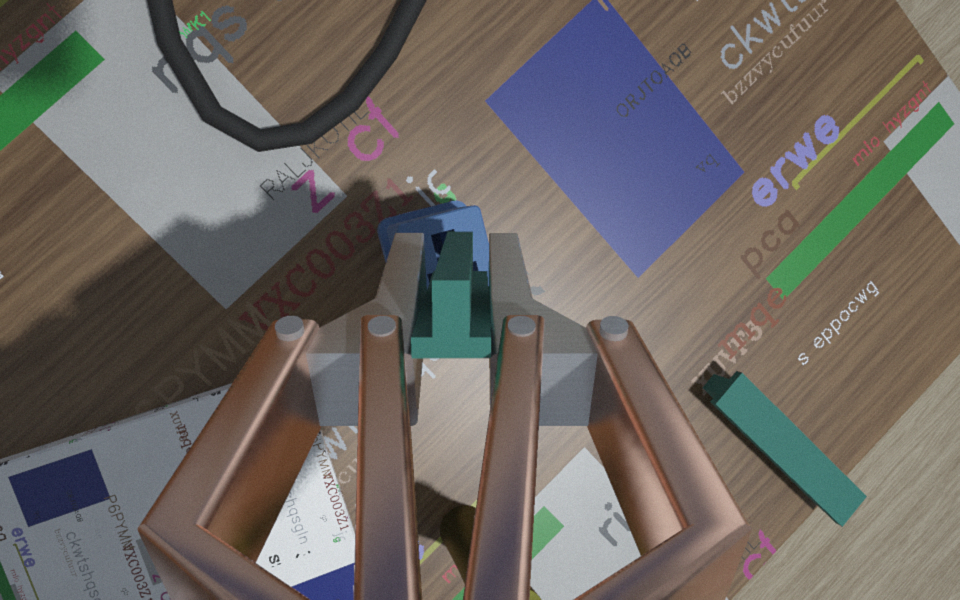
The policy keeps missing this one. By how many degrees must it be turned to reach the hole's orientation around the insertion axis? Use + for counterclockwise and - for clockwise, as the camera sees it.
14°
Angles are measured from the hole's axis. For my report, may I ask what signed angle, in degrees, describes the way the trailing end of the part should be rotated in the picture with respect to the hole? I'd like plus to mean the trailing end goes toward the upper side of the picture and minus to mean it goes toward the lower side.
+7°
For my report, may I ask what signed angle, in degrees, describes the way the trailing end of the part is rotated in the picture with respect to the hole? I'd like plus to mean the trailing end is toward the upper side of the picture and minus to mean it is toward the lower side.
-7°
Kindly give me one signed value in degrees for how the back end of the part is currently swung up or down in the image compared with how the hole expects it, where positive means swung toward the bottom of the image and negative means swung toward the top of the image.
+7°
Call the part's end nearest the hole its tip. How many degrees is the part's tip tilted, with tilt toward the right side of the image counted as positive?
13°
